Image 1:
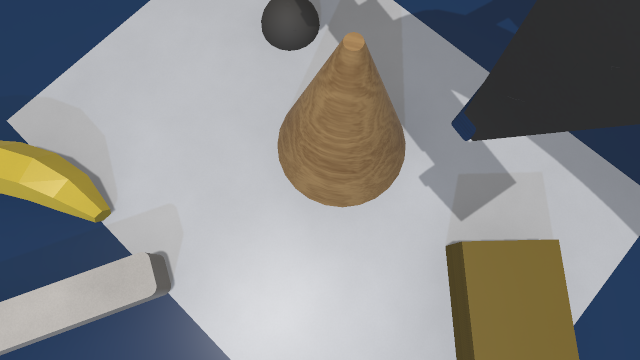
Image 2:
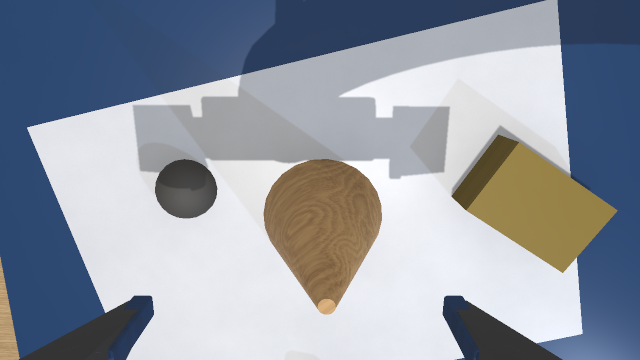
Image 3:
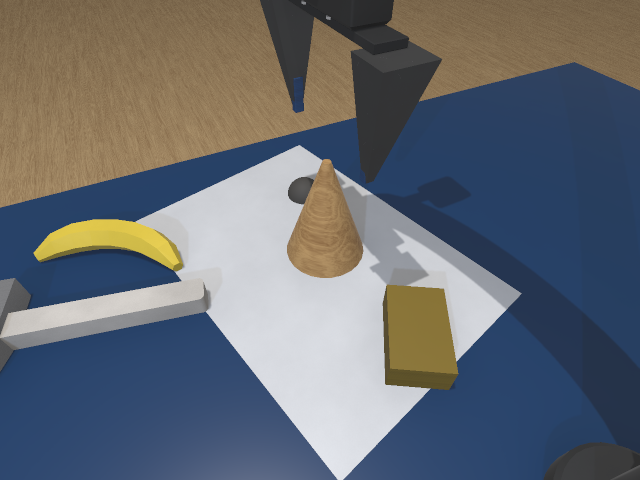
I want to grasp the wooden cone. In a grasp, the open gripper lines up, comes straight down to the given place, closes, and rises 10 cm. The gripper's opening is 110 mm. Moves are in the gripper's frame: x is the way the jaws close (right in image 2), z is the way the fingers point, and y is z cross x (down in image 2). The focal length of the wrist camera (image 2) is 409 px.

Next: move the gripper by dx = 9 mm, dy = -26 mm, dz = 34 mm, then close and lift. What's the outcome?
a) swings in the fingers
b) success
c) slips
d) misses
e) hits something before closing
d

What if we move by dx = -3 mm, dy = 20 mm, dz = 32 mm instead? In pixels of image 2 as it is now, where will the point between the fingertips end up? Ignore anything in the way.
(294, 305)

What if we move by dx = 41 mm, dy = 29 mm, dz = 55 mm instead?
(380, 294)

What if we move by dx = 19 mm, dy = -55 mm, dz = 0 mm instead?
(353, 163)

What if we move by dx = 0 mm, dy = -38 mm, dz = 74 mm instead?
(304, 163)

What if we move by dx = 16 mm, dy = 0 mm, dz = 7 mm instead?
(339, 296)

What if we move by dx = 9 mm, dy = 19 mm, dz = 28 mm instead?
(322, 309)

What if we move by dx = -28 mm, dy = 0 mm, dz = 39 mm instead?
(243, 259)
